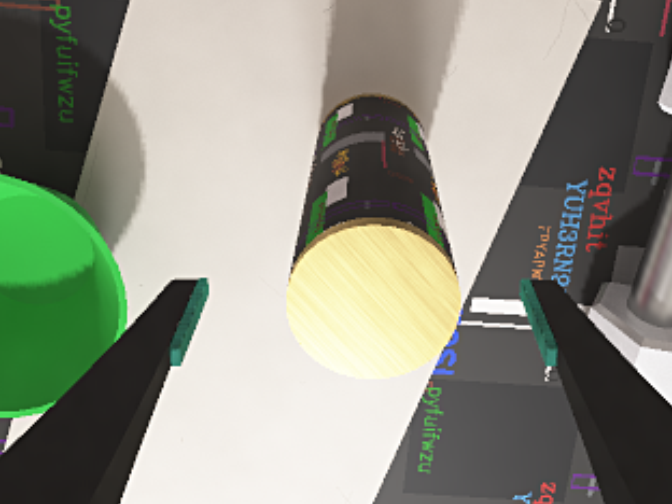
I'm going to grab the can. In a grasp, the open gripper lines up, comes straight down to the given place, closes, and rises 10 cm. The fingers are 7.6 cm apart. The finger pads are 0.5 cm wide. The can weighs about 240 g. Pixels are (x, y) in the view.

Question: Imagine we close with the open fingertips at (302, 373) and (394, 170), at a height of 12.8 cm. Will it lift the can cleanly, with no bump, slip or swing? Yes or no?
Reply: Yes
